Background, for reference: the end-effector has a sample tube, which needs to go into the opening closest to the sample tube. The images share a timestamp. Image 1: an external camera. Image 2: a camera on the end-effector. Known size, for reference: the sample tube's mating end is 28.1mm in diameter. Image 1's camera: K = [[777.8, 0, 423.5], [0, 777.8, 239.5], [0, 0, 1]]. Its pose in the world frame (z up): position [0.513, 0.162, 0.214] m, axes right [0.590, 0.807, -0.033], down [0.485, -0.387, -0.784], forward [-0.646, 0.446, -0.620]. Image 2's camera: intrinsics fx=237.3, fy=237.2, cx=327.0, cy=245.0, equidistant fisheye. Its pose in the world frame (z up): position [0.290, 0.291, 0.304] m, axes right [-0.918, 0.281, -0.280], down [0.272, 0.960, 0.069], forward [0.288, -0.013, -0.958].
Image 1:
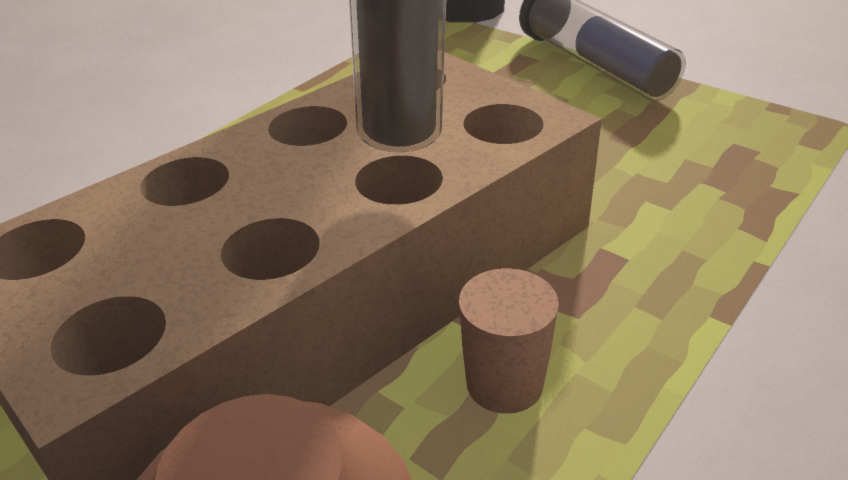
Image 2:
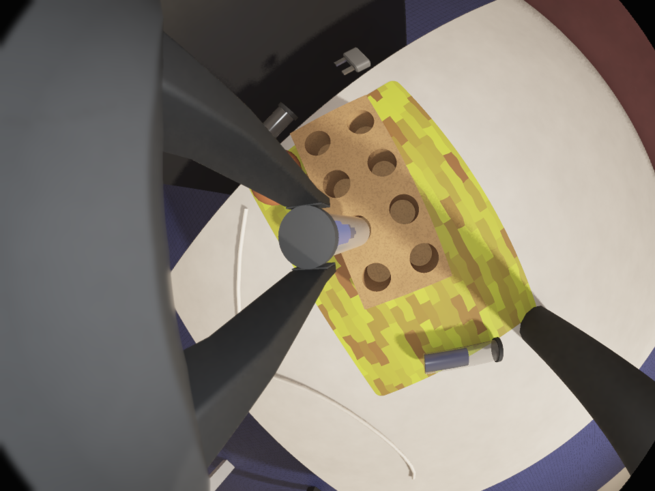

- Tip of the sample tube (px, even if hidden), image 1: (399, 129)
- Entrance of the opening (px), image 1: (398, 179)
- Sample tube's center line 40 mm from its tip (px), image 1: (397, 16)
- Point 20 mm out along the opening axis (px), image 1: (395, 127)
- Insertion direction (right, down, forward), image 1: [0.03, 0.78, 0.62]
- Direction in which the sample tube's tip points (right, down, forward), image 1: [-0.01, 0.73, 0.68]
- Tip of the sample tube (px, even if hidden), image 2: (355, 231)
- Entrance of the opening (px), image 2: (356, 229)
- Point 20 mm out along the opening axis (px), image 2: (353, 230)
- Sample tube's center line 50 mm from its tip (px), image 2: (337, 233)
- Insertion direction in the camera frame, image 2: [0.28, -0.07, 0.96]
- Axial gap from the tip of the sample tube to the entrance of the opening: 18.1 mm
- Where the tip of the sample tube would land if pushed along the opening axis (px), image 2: (358, 231)
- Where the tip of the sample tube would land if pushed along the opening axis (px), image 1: (402, 175)
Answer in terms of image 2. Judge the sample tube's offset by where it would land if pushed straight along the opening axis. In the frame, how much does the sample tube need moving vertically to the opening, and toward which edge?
1.7 mm, toward the top edge
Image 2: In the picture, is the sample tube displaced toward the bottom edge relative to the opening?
Yes
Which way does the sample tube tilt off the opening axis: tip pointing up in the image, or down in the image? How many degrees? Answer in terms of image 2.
Up, 1 deg
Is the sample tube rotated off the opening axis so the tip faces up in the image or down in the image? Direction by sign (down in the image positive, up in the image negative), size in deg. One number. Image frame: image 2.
-1
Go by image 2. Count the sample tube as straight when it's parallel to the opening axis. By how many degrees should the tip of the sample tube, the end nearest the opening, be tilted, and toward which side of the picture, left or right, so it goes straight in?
5° to the left
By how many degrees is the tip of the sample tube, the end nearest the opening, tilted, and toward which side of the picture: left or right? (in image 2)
5° to the right
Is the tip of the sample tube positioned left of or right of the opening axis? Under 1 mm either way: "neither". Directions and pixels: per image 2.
Right
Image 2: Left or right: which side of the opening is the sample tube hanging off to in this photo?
right
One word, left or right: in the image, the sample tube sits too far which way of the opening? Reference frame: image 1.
right
